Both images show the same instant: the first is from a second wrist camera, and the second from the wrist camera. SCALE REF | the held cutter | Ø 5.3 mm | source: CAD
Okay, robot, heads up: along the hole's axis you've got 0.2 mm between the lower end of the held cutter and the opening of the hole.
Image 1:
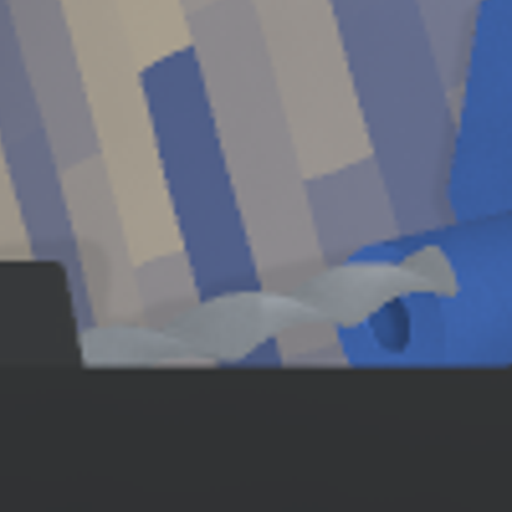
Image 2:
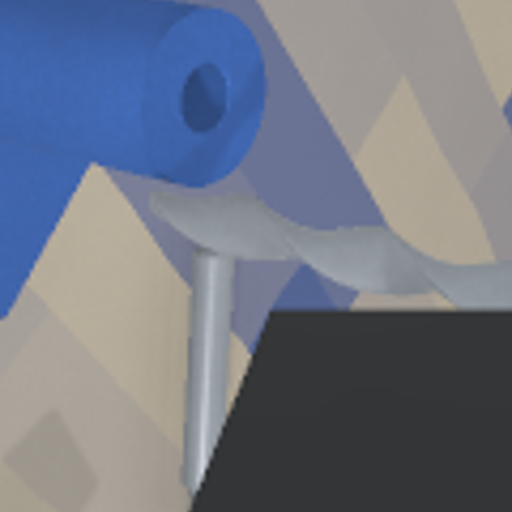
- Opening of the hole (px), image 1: (387, 322)
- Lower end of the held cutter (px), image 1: (442, 270)
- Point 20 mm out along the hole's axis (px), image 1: (224, 369)
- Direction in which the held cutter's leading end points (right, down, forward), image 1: [0.86, -0.21, 0.46]
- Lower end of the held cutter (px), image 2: (168, 207)
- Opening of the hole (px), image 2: (206, 98)
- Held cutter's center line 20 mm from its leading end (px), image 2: (364, 257)
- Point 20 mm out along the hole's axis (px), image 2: (403, 140)
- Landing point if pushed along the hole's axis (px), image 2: (167, 207)
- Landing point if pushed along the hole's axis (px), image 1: (443, 270)

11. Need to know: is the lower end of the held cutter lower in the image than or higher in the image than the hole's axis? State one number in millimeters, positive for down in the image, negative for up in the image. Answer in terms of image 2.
10

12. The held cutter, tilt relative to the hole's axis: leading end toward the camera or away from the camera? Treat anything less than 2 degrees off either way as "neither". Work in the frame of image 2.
neither

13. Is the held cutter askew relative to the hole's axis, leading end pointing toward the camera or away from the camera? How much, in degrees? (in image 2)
0.0 degrees

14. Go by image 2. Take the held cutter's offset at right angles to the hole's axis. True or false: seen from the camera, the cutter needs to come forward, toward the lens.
False

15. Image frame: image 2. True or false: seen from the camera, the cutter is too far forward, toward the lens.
True

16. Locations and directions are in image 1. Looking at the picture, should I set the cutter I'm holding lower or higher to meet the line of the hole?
lower
